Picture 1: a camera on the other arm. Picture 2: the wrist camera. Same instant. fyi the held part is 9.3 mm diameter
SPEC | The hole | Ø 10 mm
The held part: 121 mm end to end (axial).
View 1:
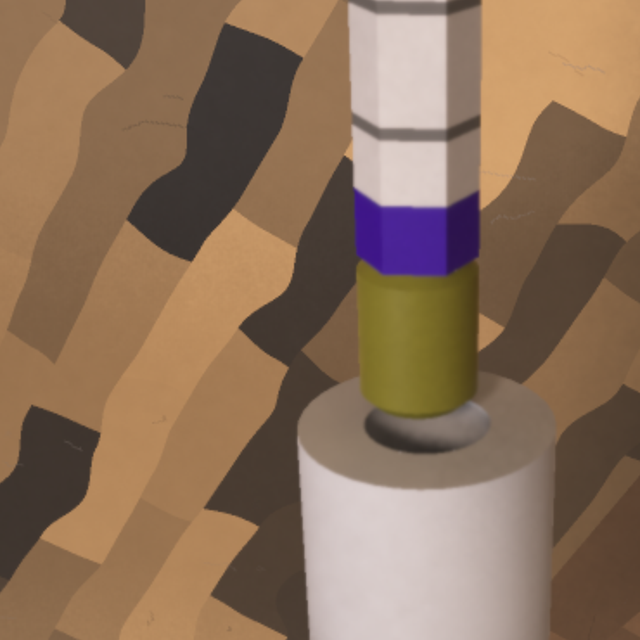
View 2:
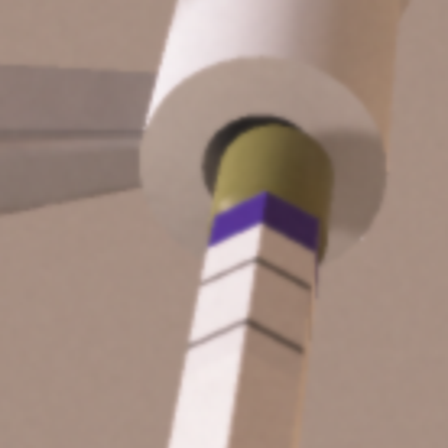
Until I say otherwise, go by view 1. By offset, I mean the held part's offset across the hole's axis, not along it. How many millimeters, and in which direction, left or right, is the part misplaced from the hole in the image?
0.6 mm, left
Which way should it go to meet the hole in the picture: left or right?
Right
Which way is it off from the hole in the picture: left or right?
Left
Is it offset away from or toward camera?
Away
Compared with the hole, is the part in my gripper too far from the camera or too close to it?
It's too far from the camera.
